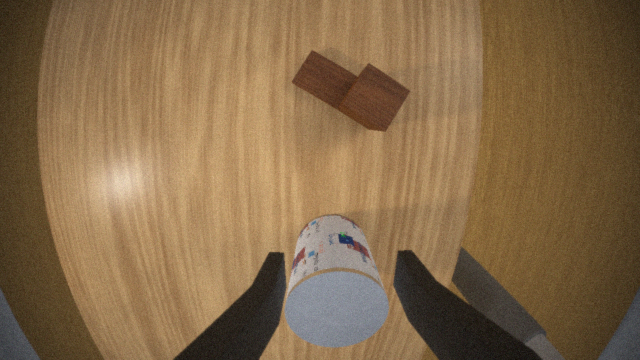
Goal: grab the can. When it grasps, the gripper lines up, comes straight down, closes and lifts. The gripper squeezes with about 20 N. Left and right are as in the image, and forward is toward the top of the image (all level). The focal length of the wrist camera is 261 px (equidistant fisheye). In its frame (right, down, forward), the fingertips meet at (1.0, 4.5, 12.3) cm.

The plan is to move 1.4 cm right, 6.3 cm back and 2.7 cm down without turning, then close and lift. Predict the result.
The fingers miss it, and close on air.
